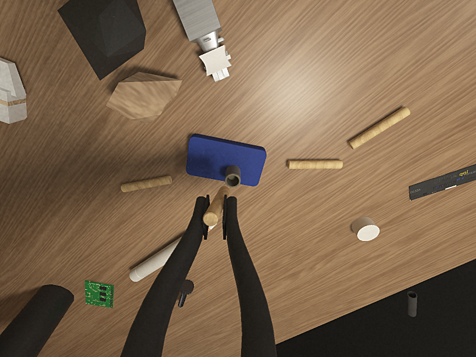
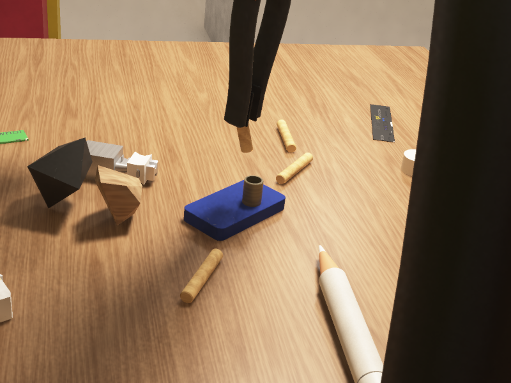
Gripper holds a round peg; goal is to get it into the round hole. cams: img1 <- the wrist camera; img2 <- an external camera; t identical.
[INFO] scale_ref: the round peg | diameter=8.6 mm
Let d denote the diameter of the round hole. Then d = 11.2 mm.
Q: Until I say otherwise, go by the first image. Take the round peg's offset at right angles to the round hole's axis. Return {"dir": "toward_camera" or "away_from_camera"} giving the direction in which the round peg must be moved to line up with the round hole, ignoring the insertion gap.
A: {"dir": "away_from_camera"}
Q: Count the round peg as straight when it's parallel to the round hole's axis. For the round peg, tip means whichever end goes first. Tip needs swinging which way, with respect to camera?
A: Toward the camera.
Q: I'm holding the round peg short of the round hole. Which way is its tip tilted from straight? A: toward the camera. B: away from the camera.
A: B
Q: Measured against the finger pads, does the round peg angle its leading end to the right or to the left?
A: Right
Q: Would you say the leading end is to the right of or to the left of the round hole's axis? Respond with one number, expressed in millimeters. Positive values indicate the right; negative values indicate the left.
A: -6
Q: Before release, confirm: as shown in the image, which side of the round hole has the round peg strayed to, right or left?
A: Left
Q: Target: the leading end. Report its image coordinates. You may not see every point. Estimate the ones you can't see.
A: (224, 191)
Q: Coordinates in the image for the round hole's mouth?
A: (232, 181)
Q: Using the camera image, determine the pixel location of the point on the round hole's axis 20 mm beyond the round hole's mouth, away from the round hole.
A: (232, 193)
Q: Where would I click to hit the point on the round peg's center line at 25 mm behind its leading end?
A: (218, 202)
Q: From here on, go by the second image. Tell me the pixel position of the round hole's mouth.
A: (253, 179)
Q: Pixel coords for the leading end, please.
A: (247, 150)
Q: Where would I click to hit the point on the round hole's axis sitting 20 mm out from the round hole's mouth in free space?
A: (256, 154)
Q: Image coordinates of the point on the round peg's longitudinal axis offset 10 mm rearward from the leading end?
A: (244, 137)
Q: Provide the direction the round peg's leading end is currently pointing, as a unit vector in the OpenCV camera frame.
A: [0.16, 0.88, 0.46]
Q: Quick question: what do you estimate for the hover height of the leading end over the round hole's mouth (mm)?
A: 24
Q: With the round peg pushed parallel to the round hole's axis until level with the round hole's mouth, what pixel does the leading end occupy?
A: (244, 180)
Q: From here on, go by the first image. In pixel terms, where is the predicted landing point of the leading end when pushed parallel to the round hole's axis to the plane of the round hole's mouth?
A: (226, 176)
